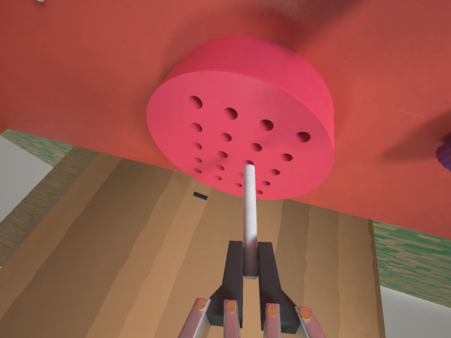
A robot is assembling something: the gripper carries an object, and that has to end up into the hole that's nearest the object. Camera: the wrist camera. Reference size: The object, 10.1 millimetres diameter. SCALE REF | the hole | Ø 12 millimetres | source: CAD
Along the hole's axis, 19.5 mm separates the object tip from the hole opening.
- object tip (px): (248, 165)
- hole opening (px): (255, 147)
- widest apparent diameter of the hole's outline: 13 px
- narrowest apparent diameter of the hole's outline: 8 px
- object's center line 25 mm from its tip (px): (249, 192)
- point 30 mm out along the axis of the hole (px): (247, 174)
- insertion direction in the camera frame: [0.30, -0.82, 0.49]
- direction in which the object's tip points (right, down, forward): [0.05, -0.88, 0.46]
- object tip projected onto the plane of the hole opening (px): (253, 149)
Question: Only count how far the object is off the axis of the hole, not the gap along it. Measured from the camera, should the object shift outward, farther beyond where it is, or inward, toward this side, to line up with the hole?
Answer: Inward
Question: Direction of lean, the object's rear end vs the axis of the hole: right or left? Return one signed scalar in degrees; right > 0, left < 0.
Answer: 15.0
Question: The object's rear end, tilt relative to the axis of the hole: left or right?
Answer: right
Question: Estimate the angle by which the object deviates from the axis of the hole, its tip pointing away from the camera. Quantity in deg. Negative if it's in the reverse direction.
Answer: -2.7
